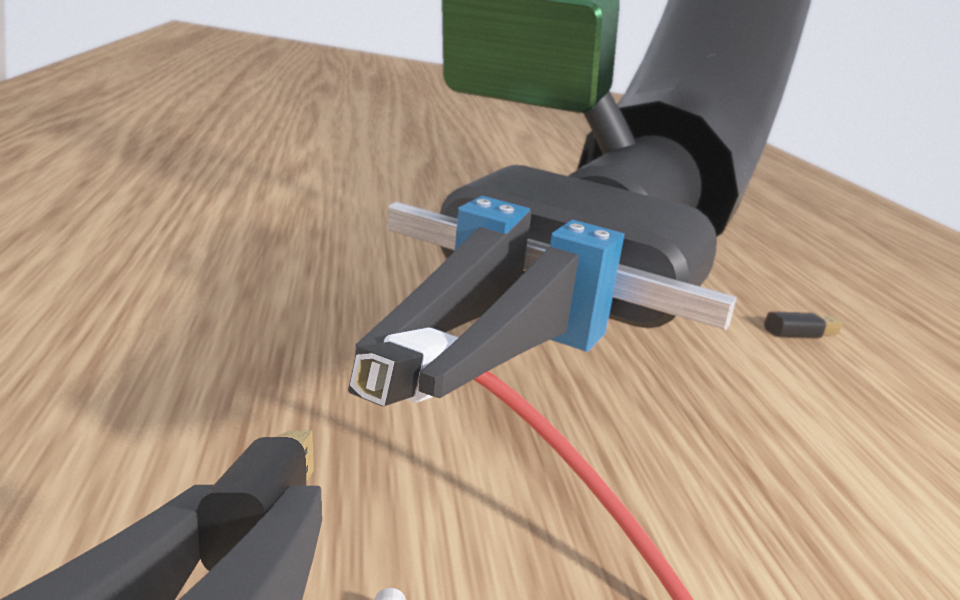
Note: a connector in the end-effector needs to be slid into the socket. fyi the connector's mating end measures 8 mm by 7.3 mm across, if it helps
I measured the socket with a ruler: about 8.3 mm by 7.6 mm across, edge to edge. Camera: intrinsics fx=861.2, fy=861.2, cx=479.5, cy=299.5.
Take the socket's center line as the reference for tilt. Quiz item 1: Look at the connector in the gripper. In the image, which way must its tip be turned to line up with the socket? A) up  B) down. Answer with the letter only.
B
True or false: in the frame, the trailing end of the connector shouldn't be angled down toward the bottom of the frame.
True
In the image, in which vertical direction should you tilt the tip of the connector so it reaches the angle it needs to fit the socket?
Down
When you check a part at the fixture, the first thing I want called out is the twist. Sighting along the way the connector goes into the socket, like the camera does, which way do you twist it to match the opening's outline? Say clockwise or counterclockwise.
clockwise
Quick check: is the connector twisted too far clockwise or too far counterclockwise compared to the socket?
counterclockwise
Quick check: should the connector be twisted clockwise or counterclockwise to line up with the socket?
clockwise
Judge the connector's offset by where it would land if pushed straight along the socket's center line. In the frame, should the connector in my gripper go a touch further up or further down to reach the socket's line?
up
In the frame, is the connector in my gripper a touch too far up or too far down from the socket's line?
down
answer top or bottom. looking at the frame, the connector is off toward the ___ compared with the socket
bottom
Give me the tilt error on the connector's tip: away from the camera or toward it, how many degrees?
Away from the camera, 20.4°
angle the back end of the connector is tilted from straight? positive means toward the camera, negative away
+20.4°
